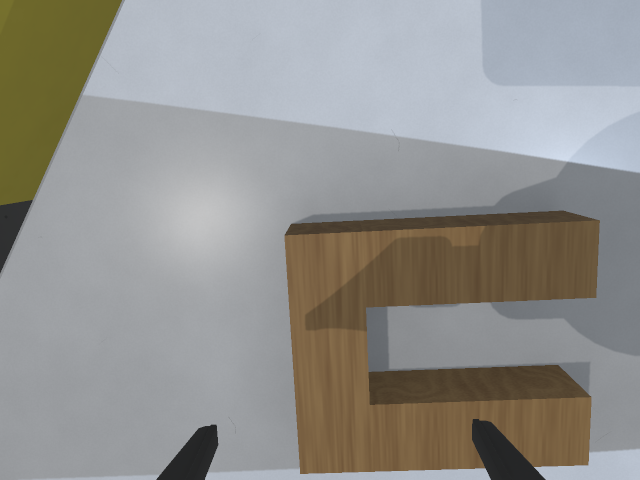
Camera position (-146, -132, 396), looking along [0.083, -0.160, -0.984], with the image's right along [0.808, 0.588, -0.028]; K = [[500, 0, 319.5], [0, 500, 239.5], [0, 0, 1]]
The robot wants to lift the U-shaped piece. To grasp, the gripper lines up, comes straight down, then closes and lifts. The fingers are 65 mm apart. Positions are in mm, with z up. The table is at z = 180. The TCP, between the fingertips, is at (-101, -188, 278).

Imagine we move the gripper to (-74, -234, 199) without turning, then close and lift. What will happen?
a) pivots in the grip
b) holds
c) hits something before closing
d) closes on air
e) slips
c

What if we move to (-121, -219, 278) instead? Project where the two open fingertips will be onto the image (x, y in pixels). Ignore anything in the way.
(91, 479) and (336, 474)

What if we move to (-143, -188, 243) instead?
(135, 301) and (338, 295)
